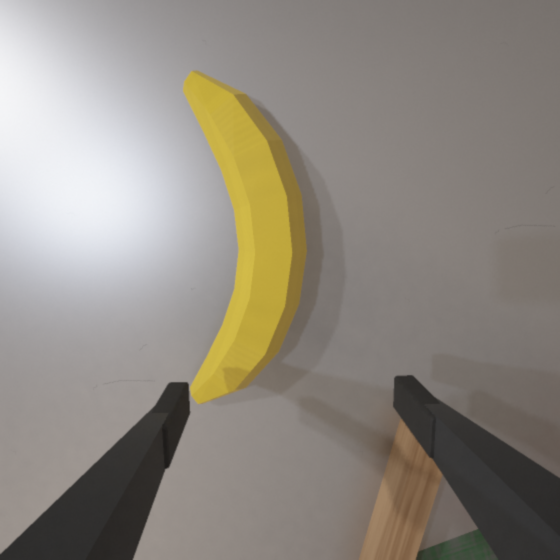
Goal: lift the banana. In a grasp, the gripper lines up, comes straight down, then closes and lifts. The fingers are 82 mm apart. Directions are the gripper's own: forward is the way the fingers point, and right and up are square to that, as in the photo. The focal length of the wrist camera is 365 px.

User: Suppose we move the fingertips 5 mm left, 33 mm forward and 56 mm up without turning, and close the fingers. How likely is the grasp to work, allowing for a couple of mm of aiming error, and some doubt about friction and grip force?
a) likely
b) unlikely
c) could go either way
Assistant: c

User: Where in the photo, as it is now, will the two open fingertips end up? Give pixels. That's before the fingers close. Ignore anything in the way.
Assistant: [186, 250] and [361, 248]

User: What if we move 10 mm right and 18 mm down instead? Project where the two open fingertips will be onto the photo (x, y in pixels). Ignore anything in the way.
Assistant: [217, 440] and [415, 432]

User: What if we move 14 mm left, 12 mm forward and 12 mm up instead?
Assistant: [161, 359] and [353, 354]

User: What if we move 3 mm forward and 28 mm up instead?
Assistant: [188, 328] and [392, 323]

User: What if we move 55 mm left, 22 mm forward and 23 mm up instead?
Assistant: [70, 329] and [256, 324]

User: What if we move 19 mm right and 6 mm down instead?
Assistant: [238, 411] and [437, 404]

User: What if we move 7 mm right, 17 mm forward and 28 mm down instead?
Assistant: [214, 437] and [391, 430]

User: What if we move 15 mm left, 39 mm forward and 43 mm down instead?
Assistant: [179, 442] and [337, 437]

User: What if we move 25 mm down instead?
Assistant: [192, 456] and [391, 448]
